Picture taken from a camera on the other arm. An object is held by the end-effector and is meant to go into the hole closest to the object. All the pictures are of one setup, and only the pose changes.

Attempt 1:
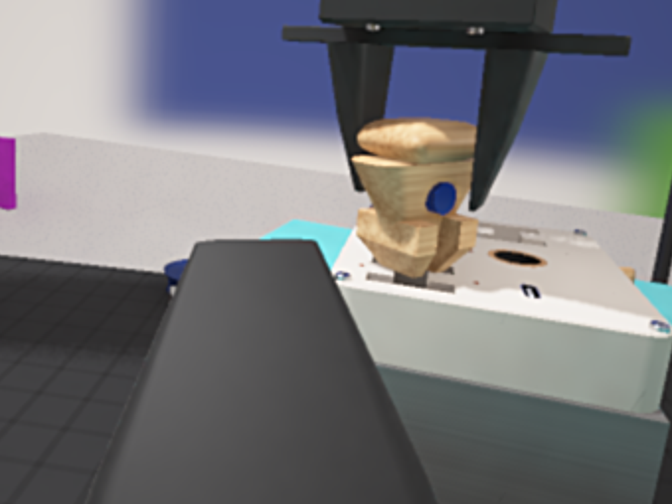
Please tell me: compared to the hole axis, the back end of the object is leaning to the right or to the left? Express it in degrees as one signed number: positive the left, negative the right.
1.8
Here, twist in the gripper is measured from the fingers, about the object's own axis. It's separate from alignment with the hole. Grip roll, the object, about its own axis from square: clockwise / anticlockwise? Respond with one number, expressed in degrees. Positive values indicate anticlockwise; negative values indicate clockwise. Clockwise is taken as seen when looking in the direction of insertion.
-26.5
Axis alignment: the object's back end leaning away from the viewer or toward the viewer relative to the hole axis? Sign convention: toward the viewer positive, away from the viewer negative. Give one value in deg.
-0.7
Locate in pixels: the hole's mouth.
(410, 273)
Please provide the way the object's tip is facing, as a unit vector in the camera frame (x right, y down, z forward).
[-0.03, 0.98, 0.18]

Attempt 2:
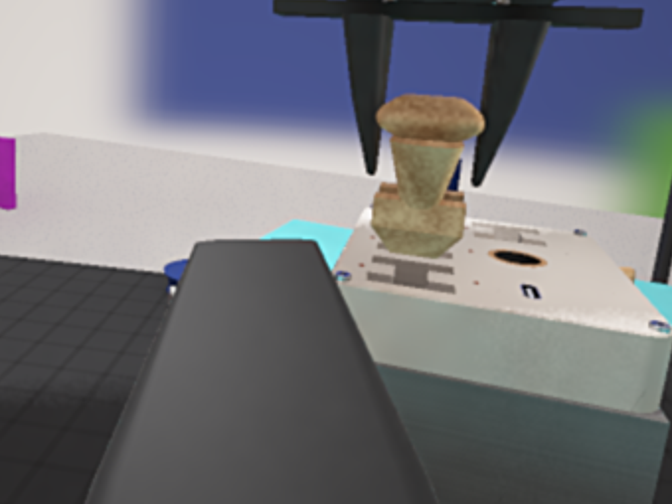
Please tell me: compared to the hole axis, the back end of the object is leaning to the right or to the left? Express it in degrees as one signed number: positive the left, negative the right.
0.0
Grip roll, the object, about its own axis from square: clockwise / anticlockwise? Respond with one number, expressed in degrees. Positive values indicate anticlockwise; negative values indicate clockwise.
0.0
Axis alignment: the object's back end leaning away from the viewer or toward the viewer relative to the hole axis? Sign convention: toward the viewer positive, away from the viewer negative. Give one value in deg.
0.0
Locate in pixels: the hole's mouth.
(410, 273)
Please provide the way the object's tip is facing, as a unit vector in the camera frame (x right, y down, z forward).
[-0.06, 0.98, 0.21]

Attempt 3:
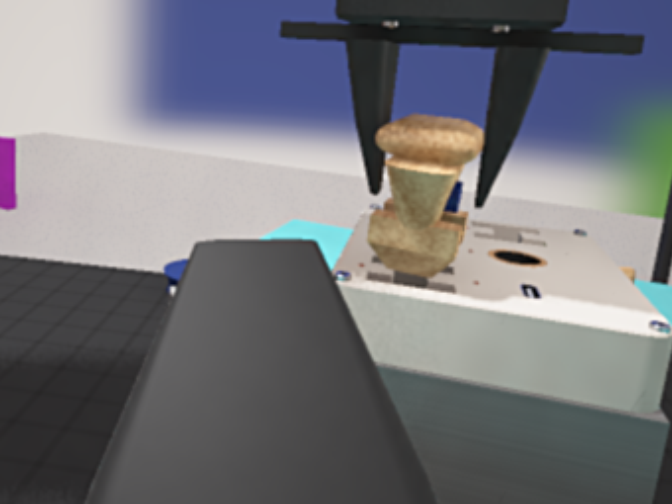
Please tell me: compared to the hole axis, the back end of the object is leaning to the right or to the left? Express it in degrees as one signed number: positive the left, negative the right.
-1.8
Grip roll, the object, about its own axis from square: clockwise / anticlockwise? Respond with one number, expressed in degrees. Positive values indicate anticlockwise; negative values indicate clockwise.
-4.5
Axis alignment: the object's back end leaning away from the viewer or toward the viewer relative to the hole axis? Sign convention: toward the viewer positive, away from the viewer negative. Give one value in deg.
1.3
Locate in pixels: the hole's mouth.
(410, 273)
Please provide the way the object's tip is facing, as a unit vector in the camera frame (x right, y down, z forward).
[-0.08, 0.97, 0.24]
